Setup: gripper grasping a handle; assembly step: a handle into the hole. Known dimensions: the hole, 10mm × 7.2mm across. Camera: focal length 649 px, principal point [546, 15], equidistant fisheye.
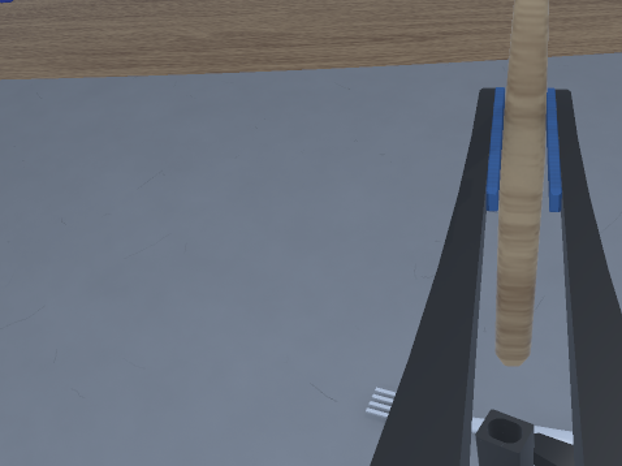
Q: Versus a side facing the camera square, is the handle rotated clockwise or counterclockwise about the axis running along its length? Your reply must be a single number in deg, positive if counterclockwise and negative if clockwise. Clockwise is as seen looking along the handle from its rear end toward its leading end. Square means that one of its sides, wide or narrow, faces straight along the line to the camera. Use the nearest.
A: 1

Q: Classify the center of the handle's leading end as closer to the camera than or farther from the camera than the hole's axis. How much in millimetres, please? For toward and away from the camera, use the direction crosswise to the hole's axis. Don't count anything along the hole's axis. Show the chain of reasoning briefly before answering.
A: Leading end at [512, 361], hole at [504, 430]
Gap along the axis ≈ 27.9 mm
Pushed straight in, it lands at [513, 417]
Its miss has a component of 13.0 px farther from the camera
Scale that way ≈ 2.96 px/mm
Offset = 13.0 / 2.96 = 4.4 mm
Final answer: farther, 4.4 mm

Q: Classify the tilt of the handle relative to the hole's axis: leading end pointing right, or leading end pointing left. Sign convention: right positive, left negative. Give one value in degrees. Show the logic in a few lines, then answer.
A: Leading end at [512, 361]
50 mm back along its center line: [520, 202]
If it were straight, that would be at [510, 212]
The difference has a component of 10.6 px right
At about 5.02 px/mm, that's 10.6 / 5.02 = 2.1 mm
Its rear end leans asin(2.1 / 50) = 2° that way, so its leading end points left
Final answer: -2

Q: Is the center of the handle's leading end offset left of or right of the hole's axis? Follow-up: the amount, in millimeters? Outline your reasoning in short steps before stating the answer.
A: Leading end at [512, 361], hole at [504, 430]
Gap along the axis ≈ 27.9 mm
Pushed straight in, it lands at [513, 417]
Its miss has a component of 9.0 px right
Scale that way ≈ 3.67 px/mm
Offset = 9.0 / 3.67 = 2.5 mm
Final answer: right, 2.5 mm

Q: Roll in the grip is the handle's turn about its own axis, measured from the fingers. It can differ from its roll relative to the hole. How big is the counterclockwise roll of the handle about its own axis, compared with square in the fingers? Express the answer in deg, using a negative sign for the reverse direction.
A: 0

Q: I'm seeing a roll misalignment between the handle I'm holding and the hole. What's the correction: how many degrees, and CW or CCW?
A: 24° CW

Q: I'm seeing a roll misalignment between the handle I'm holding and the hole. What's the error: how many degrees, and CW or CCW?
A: 24° CCW

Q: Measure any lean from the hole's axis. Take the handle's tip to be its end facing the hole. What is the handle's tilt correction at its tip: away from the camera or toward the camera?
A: The tip needs 4° away from the camera.

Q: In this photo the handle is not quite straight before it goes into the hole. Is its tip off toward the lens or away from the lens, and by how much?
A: Toward the lens, 4°

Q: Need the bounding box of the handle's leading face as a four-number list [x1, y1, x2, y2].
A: [501, 356, 523, 366]

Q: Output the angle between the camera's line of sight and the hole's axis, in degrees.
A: 30°
